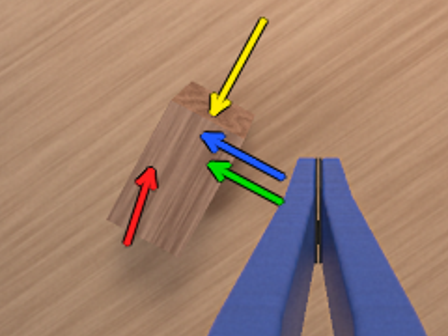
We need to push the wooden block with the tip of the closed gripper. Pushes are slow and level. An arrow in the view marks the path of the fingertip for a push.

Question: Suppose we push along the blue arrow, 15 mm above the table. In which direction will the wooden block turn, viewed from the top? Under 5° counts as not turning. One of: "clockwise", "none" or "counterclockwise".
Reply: counterclockwise
